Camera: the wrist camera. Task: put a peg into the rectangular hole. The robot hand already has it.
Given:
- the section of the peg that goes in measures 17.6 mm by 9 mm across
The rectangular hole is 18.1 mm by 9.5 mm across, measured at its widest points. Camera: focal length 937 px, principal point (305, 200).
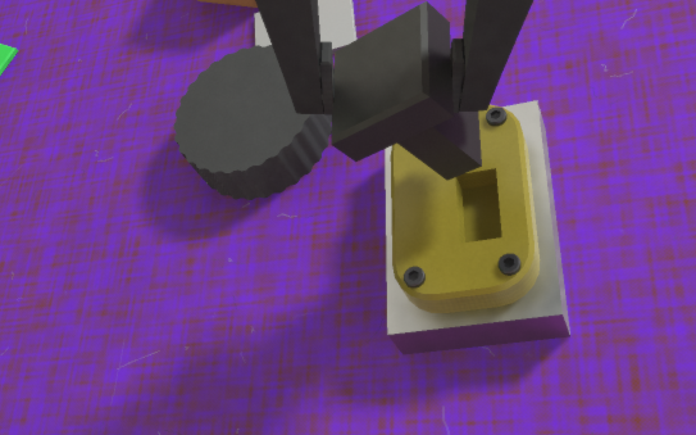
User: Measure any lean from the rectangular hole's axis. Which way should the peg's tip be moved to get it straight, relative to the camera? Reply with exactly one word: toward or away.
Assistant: away
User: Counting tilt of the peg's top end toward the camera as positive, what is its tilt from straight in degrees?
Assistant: -8°
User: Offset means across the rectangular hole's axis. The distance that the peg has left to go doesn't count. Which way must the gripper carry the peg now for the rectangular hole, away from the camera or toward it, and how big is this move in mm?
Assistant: Toward the camera, 10 mm.
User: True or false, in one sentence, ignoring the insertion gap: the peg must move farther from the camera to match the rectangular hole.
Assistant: False, it must not move farther from the camera.
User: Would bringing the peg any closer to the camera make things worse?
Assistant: No
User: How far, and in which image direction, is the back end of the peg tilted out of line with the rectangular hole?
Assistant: 20° to the left
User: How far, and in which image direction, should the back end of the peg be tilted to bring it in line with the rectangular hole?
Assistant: 20° to the right
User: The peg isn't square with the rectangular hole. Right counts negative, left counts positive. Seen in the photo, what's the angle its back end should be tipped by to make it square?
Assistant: -20°
